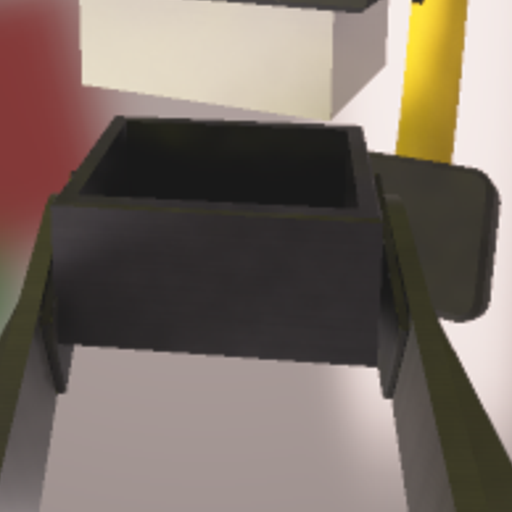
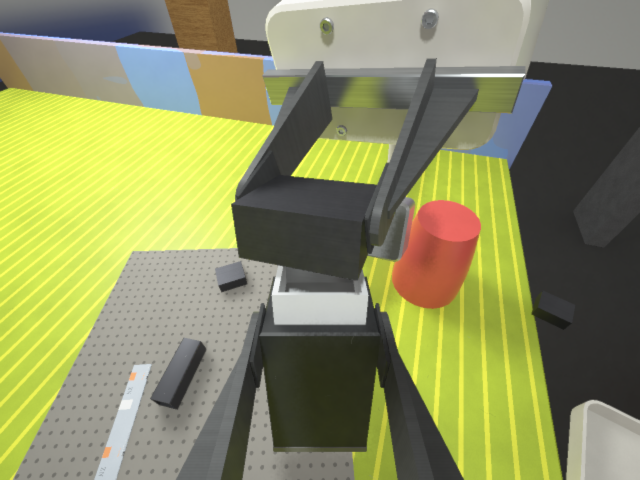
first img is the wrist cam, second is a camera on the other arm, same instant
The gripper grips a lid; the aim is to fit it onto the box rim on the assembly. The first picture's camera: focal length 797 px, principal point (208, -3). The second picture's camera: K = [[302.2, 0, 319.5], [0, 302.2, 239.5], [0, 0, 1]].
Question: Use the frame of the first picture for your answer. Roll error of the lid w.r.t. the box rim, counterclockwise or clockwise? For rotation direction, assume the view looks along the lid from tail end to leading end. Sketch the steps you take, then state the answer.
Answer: Across its leading end, its midline runs from (86, 152) to (371, 165)
Matched to the box rim, that would run from (105, 137) to (367, 184)
So it's rolled about 19° clockwise
Answer: Clockwise

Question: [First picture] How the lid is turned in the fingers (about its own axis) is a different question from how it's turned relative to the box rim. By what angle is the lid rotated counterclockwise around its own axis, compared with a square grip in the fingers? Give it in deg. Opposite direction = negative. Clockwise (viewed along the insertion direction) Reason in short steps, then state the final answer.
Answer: Across its leading end, its midline runs from (86, 152) to (371, 165)
Square in the fingers, that would run from (83, 157) to (369, 160)
So it's rolled about 6° counterclockwise
Answer: 6

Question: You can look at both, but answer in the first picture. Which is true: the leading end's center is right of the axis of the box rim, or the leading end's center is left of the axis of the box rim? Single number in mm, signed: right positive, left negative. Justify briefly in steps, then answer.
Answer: Leading end at (226, 158), box rim at (240, 74)
Gap along the axis ≈ 10.2 mm
Pushed straight on, it lands at (226, 70)
Its miss has a component of 14.0 px left
Scale that way ≈ 9.27 px/mm
Offset = 14.0 / 9.27 = 1.5 mm
Answer: -1.5

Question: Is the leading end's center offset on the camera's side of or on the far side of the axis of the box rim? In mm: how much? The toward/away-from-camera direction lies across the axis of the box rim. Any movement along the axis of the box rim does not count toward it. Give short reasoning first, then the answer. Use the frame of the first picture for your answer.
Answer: The first picture: leading end at (226, 158), box rim at (240, 74)
The second picture: leading end at (313, 244), box rim at (320, 273)
Let g be the gap along the axis, d the offset away from the first picture's camera, and s the offset to the right in the first picture
s ≈ -1.5 mm
In the first picture it looks 9.4 mm out along the axis: 0.96 g - 0.27 d = 9.4
In the second picture it looks -2.0 mm across the axis (right is positive): -0.4 d + 0.92 s = -2.0
Solving: g = 10.2 mm, d = 1.5 mm
Answer: Far side, 1.5 mm
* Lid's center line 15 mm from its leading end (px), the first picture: (225, 282)
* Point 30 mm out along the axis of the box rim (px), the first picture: (238, 327)
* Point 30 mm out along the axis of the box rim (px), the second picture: (320, 175)
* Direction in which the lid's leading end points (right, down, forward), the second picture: [0.00, 0.88, 0.47]
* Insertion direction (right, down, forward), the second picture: [0.00, 0.88, 0.47]
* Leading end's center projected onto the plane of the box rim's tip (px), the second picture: (313, 274)
